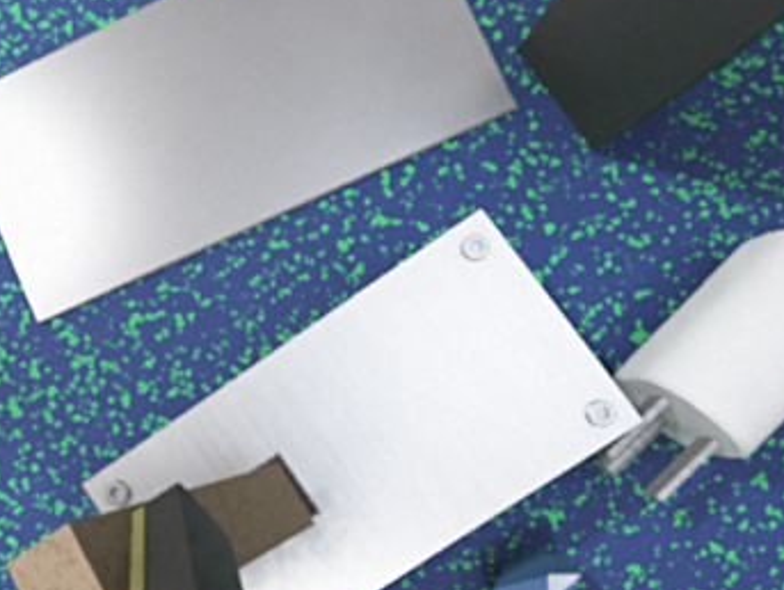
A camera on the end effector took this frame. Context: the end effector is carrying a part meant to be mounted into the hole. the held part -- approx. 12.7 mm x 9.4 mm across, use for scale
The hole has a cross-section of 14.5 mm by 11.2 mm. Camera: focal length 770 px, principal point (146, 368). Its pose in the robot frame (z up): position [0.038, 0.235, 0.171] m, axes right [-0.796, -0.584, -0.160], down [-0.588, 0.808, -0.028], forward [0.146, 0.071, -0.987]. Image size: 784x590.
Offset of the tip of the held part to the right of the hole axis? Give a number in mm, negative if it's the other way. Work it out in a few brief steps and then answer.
Leading end at (276, 505), hole at (276, 498)
Gap along the axis ≈ 15.3 mm
Pushed straight in, it lands at (275, 494)
Its miss has a component of 0.5 px left
Scale that way ≈ 4.96 px/mm
Offset = 0.5 / 4.96 = 0.1 mm
Answer: -0.1

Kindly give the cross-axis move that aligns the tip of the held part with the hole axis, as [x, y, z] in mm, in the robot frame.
[-0.6, 0.6, 0.0]

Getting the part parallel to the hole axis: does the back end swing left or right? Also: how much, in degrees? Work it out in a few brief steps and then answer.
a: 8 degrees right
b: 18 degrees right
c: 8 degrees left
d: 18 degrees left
Leading end at (276, 505)
50 mm back along its center line: (153, 559)
If it were straight, that would be at (279, 567)
The difference has a component of 127.3 px left
At about 8.07 px/mm, that's 127.3 / 8.07 = 15.8 mm
Its back end leans asin(15.8 / 50) = 18° that way, so its leading end points right
Answer: b

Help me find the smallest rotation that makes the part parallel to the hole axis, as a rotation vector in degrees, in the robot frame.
[11, -15, 0]

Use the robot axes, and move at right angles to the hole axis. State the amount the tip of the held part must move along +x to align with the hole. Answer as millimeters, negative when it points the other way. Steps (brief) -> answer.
Move right ≈ 0.1 mm, along [-0.81, -0.59, 0.00]
Move toward the bottom of the picture ≈ 0.8 mm, along [-0.59, 0.81, 0.00]
x: 0.1 × -0.81 + 0.8 × -0.59 = -0.6 mm
Answer: -0.6

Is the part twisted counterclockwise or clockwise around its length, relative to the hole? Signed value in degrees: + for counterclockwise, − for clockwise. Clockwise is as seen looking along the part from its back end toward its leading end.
-2

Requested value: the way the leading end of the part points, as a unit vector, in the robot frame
[-0.25, -0.19, -0.95]
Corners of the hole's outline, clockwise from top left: (233, 484), (278, 454), (319, 513), (274, 543)
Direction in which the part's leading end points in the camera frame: [0.46, 0.02, 0.89]
